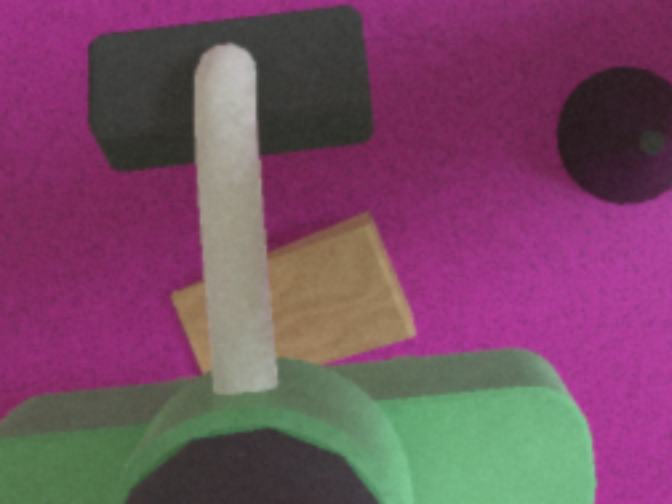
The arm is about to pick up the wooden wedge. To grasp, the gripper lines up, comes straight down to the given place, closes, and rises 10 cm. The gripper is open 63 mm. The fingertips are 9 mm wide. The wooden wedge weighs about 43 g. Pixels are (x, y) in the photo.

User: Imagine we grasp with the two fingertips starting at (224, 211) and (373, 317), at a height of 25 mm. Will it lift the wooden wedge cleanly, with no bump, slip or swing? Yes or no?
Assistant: No
